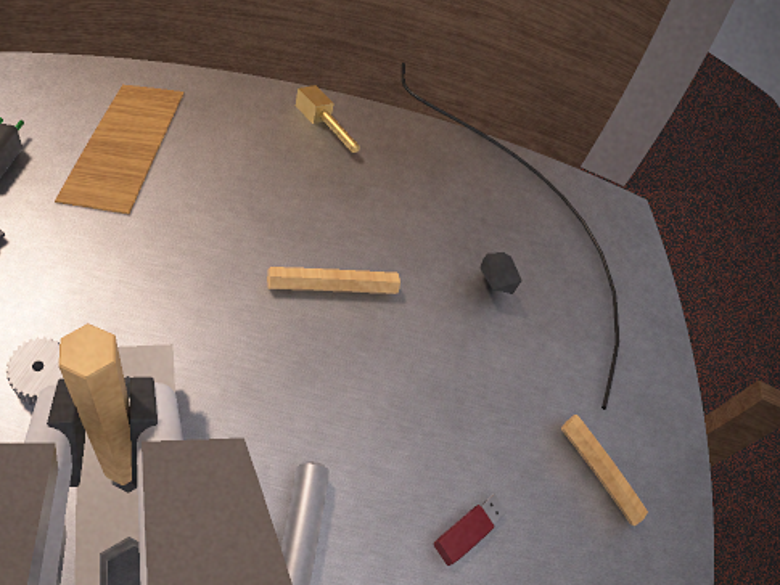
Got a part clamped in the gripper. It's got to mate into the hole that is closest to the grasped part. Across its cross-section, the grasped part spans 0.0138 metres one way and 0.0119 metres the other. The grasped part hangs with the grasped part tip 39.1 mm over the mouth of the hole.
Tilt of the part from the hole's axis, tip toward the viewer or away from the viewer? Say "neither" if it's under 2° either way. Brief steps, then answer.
If it were straight, the part would be seen about 18° from end-on
It's seen about 19° from end-on
Its tail end leans 19 - 18 = 1° away from the viewer, so its tip points toward the viewer
=> neither

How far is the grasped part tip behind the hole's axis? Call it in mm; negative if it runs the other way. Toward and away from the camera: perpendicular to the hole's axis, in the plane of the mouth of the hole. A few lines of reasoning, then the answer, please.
Tip at (122, 466), hole at (128, 474)
Gap along the axis ≈ 39.1 mm
Pushed straight in, it lands at (132, 493)
Its miss has a component of 19.9 px toward the viewer
Scale that way ≈ 2.34 px/mm
Offset = 19.9 / 2.34 = 8.5 mm
=> -8.5
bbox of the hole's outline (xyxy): [111, 457, 145, 492]
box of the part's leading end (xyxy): [106, 450, 139, 483]
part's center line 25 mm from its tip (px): (114, 440)
